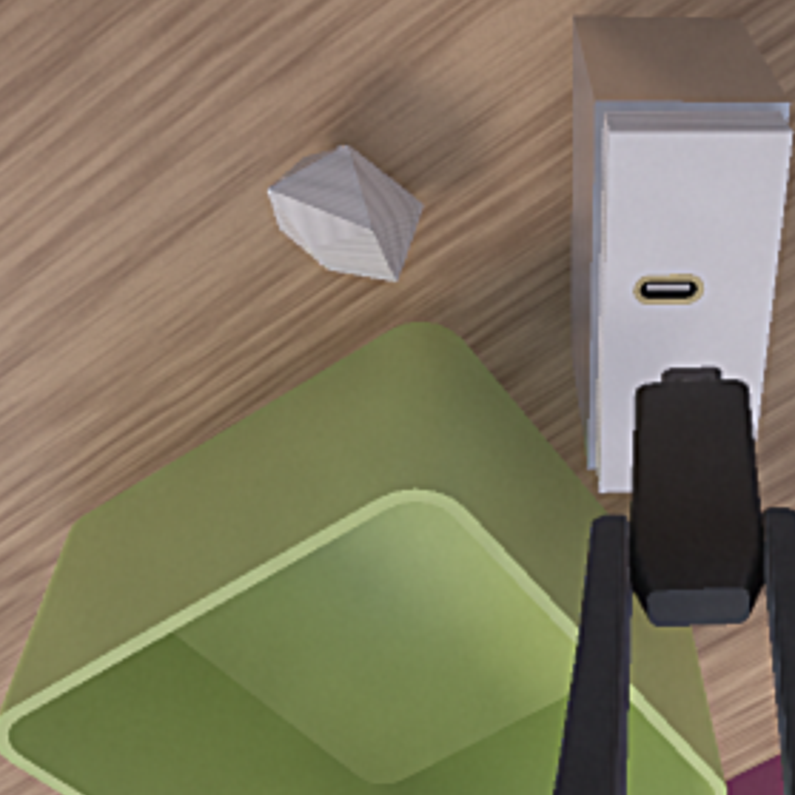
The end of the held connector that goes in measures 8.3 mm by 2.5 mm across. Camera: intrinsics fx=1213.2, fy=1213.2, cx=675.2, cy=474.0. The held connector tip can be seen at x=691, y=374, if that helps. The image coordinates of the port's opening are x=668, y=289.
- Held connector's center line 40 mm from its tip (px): x=697, y=570
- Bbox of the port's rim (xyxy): [640, 280, 697, 299]
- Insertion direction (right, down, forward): [-0.14, -0.61, 0.78]
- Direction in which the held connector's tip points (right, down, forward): [0.00, -0.61, 0.79]
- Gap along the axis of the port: 26.2 mm
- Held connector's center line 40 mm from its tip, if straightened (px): x=747, y=569
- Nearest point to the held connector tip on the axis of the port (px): x=695, y=382
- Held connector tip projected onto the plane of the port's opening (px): x=665, y=281
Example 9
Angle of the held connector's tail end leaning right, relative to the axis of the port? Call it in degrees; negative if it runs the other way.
-8
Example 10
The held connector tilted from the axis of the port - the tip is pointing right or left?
Right
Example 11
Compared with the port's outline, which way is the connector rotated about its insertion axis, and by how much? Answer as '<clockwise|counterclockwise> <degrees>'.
counterclockwise 6
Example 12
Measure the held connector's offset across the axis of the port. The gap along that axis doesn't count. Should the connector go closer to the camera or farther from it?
Farther
